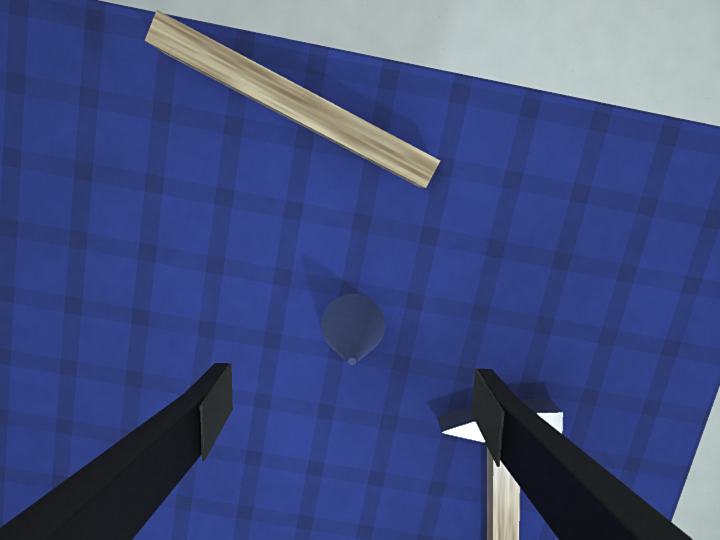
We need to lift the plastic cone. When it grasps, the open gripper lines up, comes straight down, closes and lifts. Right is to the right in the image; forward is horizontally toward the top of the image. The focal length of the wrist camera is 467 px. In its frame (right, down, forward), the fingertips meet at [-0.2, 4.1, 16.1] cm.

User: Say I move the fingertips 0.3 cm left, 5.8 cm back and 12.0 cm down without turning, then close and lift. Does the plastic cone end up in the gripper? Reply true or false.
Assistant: false

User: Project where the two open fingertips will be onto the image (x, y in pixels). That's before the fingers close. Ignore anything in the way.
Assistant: [282, 390] and [416, 393]

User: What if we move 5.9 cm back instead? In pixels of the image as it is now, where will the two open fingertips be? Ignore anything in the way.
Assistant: [240, 535] and [465, 539]

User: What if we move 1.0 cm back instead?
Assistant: [233, 414] and [471, 419]

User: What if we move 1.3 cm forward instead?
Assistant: [230, 350] and [474, 355]

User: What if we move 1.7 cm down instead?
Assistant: [243, 366] and [462, 371]
